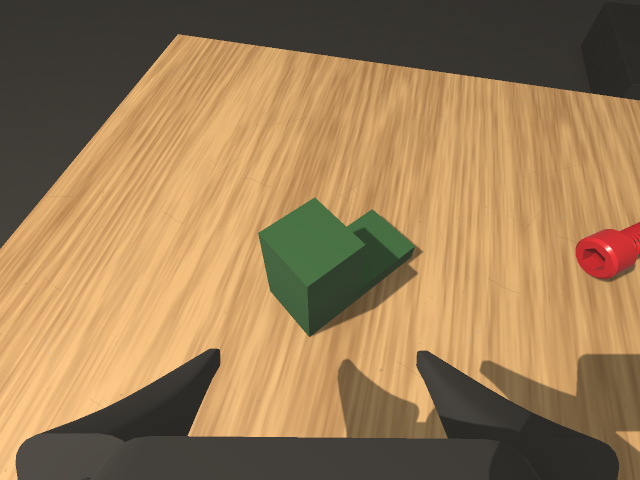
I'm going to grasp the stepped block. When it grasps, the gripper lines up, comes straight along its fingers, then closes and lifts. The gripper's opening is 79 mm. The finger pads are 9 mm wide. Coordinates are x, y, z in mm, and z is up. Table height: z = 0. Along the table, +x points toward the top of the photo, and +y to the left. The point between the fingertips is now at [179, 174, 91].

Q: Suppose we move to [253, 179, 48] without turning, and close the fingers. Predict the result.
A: It's held firmly, and lifts cleanly.

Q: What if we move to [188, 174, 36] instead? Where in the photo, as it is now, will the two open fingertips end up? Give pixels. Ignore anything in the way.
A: [243, 374] and [393, 375]

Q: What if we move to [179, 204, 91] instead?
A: [144, 357] and [341, 359]

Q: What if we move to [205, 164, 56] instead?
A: [259, 329] and [414, 331]

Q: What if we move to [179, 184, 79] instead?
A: [201, 366] and [386, 367]

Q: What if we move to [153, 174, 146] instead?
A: [163, 386] and [474, 389]

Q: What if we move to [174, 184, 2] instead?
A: [232, 415] and [369, 416]

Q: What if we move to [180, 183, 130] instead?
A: [169, 315] and [413, 317]

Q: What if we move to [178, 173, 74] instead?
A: [229, 372] and [411, 374]
